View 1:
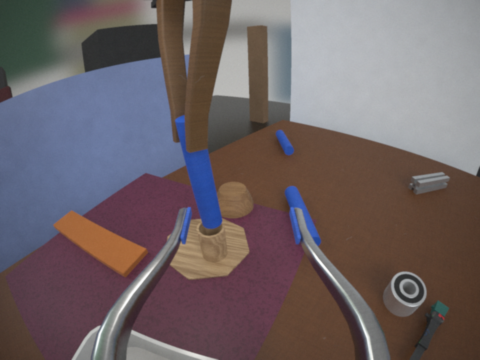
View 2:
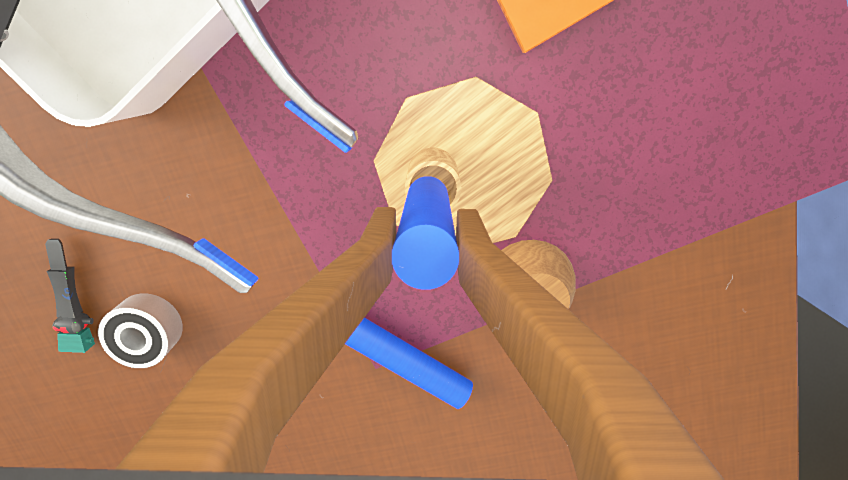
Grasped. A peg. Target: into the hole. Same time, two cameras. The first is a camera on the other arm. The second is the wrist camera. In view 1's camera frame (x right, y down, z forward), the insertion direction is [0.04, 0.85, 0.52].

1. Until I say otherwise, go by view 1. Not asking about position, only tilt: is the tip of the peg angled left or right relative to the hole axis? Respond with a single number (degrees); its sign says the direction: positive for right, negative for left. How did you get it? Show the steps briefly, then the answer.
Tip at [212, 221]
50 mm back along its center line: [200, 171]
If it were straight, that would be at [205, 169]
The difference has a component of 5.5 px left
At about 1.37 px/mm, that's 5.5 / 1.37 = 4.0 mm
Its back end leans asin(4.0 / 50) = 5° that way, so its tip points right
Answer: 5
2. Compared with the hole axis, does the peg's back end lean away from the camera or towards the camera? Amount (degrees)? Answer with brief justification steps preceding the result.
If it were straight, the peg would be seen about 50° from end-on
It's seen about 48° from end-on
Its back end leans 50 - 48 = 2° towards the camera, so its tip points away from the camera
Answer: Towards, 2°
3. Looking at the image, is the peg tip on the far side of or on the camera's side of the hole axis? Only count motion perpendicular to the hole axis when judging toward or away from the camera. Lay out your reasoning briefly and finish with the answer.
View 1: tip at [212, 221], hole at [210, 227]
View 2: tip at [427, 196], hole at [433, 188]
Let g be the gap along the axis, d the offset away from view 1's camera, and s the offset to the right in view 1
s ≈ 2.3 mm
In view 1 it looks 4.8 mm out along the axis: 0.75 g + 0.66 d - 0.01 s = 4.8
In view 2 it looks -2.3 mm across the axis (right is positive): 0.89 d - 0.45 s = -2.3
Solving: g = 7.7 mm, d = -1.4 mm
Answer: Camera's side
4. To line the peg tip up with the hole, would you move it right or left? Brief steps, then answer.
Tip at [212, 221], hole at [210, 227]
Gap along the axis ≈ 7.6 mm
Pushed straight in, it lands at [213, 228]
Its miss has a component of 2.7 px right
Scale that way ≈ 1.14 px/mm
Offset = 2.7 / 1.14 = 2.4 mm
Answer: Left
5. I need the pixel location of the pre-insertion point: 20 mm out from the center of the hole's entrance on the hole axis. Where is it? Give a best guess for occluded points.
[207, 209]
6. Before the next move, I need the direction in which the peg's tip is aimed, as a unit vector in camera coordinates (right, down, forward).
[0.11, 0.82, 0.56]
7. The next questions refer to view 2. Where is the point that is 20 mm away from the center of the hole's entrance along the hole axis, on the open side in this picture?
[433, 201]
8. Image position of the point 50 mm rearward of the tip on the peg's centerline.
[426, 222]
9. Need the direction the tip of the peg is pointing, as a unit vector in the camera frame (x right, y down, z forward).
[0.01, -0.25, 0.97]
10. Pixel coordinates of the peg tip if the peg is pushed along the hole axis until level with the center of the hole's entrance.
[427, 192]
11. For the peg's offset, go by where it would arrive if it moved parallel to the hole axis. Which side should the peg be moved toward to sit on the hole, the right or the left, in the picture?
right
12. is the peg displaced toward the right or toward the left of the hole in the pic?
toward the left
